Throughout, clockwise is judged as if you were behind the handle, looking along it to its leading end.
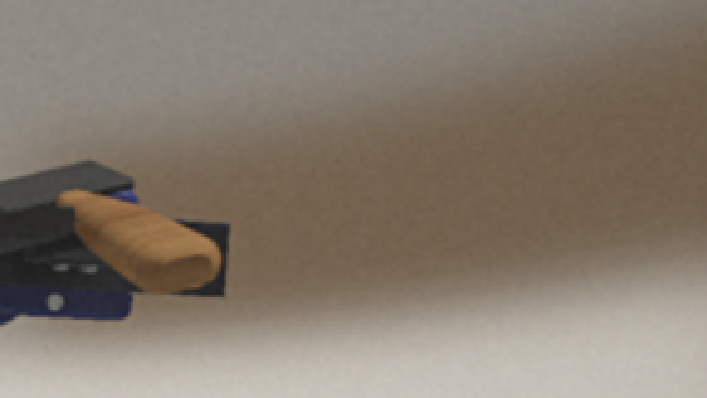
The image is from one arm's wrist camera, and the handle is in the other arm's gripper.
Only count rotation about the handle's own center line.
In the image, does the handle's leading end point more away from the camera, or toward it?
Toward
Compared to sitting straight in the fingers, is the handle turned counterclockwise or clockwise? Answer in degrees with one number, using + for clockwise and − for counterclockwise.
17.2
